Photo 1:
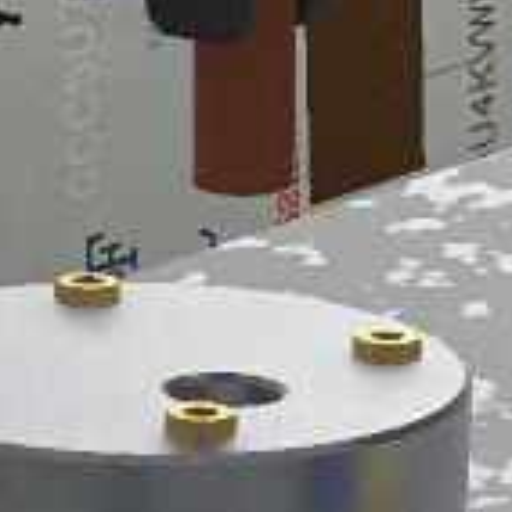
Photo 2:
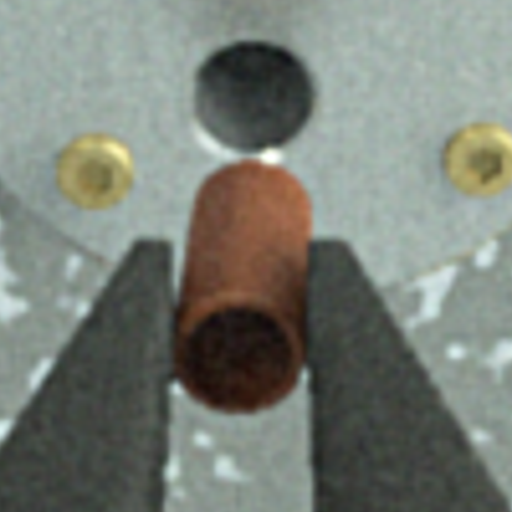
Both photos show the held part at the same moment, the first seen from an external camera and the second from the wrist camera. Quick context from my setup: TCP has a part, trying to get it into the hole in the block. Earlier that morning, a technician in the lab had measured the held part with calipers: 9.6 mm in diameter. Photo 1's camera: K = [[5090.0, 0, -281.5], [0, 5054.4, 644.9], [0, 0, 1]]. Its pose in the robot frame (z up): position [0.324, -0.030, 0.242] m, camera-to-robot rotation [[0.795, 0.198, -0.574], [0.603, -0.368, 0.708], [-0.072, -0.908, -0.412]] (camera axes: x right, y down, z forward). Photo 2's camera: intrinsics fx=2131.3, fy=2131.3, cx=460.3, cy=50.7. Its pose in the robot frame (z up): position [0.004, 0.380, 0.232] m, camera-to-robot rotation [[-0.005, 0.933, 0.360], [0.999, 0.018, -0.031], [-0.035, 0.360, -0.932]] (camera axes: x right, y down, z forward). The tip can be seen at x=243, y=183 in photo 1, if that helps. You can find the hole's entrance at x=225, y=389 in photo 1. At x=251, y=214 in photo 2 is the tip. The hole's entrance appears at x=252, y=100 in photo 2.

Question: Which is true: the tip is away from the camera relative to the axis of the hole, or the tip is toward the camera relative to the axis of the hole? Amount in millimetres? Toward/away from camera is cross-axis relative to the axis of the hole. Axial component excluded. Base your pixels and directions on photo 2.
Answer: Away, 1 mm

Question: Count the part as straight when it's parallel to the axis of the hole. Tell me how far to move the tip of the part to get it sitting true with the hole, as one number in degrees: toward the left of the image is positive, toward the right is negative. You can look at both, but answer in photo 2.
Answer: 2°

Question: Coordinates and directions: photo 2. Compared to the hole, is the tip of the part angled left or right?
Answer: Right.

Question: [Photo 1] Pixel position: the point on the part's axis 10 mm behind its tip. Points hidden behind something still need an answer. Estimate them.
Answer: x=244, y=81

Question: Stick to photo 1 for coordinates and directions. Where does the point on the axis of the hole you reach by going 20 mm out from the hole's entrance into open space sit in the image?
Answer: x=232, y=189

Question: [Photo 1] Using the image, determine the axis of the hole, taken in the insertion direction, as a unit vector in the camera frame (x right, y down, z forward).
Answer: [0.00, 0.95, 0.32]

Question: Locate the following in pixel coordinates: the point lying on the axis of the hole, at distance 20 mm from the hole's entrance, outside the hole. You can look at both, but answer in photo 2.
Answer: x=251, y=196

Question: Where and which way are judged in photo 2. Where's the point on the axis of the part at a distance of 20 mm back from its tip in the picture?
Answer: x=239, y=334

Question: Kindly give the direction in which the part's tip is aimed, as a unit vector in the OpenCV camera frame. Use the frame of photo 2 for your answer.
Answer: [-0.05, -0.35, 0.94]

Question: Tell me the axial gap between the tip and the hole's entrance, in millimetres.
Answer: 21 mm

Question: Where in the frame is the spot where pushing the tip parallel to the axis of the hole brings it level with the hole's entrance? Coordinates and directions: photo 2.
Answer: x=252, y=113

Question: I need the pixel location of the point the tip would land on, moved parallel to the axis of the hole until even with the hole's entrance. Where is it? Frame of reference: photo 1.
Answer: x=235, y=392
